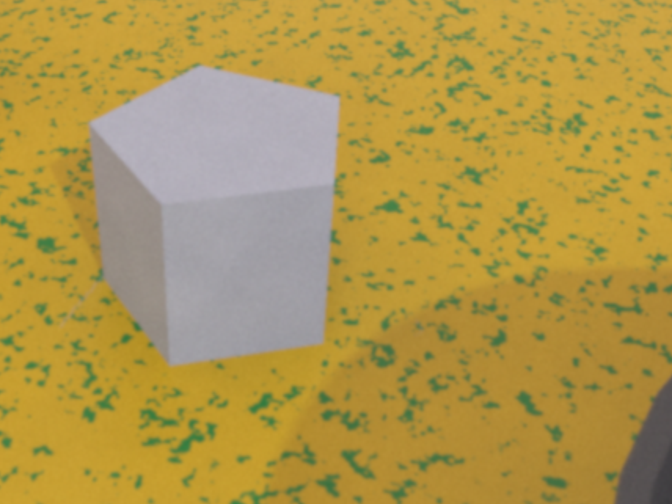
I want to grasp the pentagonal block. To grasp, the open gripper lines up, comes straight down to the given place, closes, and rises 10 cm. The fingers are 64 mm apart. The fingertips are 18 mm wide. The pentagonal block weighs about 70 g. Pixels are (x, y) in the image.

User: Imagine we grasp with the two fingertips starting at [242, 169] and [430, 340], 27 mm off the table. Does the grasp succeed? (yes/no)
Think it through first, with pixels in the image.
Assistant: Way in: a finger hits the pentagonal block at [279, 98].
Answer: no
